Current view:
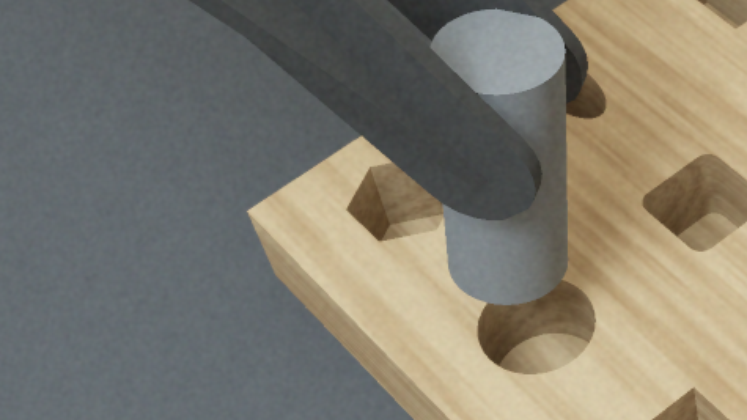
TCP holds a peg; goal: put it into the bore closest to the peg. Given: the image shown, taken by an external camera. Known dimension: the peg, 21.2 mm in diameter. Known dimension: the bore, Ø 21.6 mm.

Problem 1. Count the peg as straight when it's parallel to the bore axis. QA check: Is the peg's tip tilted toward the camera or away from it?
The tip is tilted 5° toward the camera.
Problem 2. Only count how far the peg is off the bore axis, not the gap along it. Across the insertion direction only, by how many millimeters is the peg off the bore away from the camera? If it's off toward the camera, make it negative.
+6.1 mm
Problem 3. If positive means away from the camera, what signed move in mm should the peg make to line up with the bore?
-6.1 mm
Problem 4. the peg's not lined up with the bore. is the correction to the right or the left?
to the right
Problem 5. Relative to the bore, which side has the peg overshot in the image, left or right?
Left
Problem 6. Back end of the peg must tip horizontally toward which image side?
Left
